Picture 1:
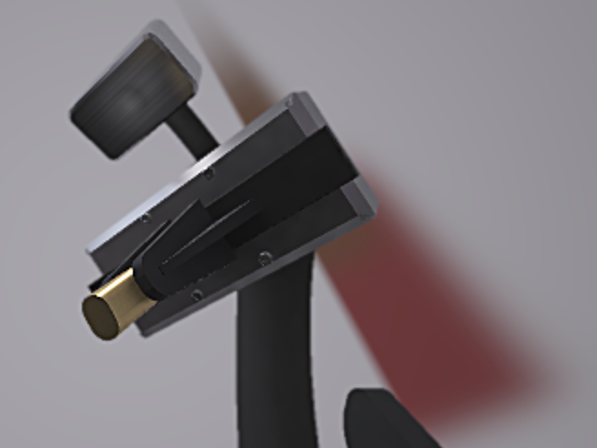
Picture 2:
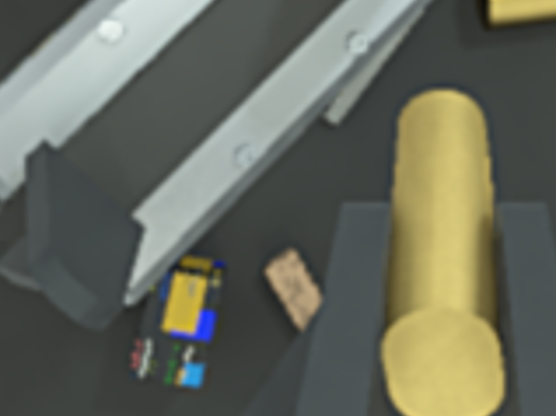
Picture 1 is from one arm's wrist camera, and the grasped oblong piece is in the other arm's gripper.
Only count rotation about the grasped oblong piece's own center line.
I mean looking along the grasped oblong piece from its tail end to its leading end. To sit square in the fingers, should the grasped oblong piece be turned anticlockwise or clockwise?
clockwise
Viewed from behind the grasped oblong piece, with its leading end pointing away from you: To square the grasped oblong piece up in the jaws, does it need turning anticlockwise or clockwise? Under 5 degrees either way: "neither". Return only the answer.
clockwise
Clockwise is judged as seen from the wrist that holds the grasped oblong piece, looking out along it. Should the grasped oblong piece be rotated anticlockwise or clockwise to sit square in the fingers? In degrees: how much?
clockwise, 7 degrees
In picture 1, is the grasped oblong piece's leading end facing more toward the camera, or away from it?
toward
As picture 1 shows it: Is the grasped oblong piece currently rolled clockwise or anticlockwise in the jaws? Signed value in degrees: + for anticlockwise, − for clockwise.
-7
